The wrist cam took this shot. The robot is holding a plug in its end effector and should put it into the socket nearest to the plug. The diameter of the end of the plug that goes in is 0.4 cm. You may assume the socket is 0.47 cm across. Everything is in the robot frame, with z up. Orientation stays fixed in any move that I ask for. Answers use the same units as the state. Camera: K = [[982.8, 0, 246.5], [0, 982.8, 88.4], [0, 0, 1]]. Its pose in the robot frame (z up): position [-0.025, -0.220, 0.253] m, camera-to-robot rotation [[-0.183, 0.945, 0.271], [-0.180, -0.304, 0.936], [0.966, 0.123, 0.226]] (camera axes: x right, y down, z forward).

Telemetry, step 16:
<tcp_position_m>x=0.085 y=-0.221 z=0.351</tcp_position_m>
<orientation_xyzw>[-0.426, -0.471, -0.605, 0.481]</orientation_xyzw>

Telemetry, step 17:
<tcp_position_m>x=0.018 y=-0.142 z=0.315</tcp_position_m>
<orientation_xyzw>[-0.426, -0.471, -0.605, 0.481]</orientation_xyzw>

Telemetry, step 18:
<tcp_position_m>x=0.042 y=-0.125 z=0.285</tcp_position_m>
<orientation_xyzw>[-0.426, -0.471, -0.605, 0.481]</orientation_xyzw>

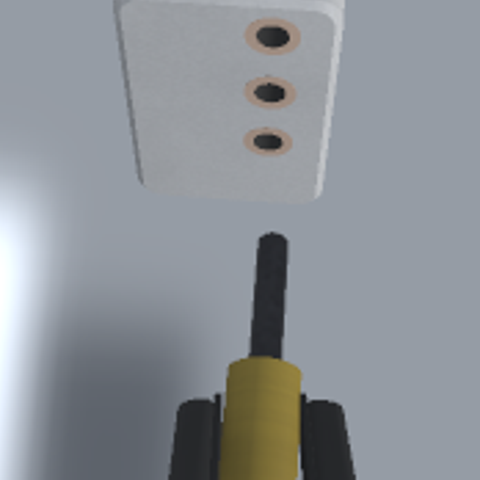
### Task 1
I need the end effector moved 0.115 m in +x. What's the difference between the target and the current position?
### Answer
x=0.115 y=0.000 z=0.000
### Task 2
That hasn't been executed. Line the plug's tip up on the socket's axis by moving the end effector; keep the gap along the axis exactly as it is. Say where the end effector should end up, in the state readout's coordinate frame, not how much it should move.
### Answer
x=0.045 y=-0.123 z=0.284
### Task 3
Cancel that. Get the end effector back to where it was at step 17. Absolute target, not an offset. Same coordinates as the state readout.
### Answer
x=0.018 y=-0.142 z=0.315
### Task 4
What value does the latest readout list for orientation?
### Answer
[-0.426, -0.471, -0.605, 0.481]
